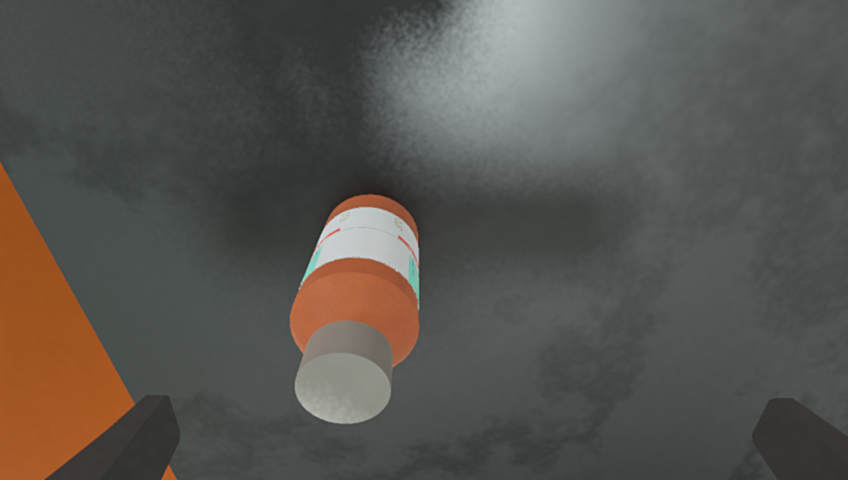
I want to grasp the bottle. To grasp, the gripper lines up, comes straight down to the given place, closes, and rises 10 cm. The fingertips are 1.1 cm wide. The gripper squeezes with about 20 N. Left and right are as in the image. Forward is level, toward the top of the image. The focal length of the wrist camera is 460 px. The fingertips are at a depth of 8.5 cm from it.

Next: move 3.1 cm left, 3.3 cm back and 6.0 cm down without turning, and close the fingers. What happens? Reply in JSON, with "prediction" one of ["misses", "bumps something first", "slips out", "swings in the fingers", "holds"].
{"prediction": "holds"}
